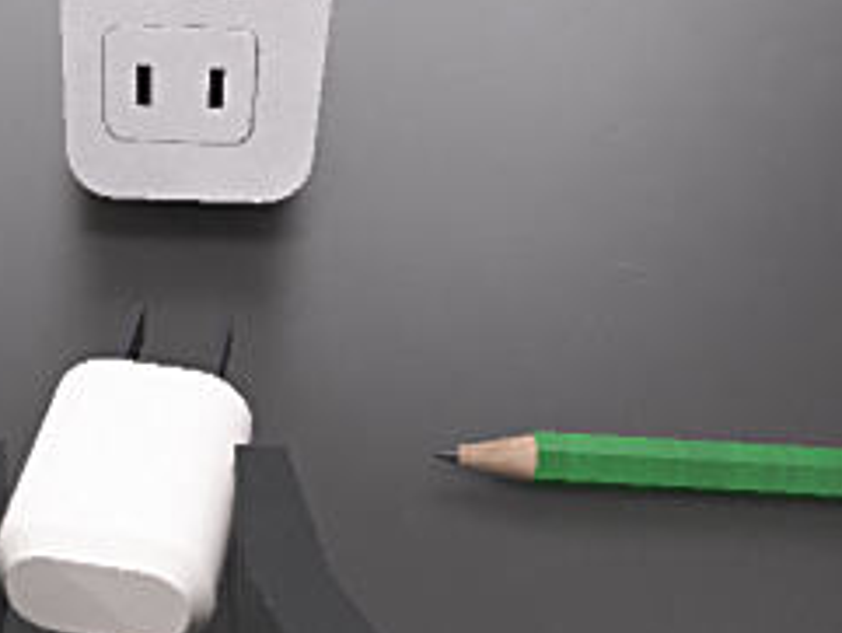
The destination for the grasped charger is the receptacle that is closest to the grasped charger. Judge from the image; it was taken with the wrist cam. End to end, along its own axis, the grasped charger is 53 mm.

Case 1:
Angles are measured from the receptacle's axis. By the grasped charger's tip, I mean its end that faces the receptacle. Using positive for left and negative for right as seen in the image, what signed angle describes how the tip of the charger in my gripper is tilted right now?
-11.0°
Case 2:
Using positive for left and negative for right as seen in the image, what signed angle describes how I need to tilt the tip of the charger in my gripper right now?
11.0°
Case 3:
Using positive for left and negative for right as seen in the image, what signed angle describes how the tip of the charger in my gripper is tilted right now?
-11.0°
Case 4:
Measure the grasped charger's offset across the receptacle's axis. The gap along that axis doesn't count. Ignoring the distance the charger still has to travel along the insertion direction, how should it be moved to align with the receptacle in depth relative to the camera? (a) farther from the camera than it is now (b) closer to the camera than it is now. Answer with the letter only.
b
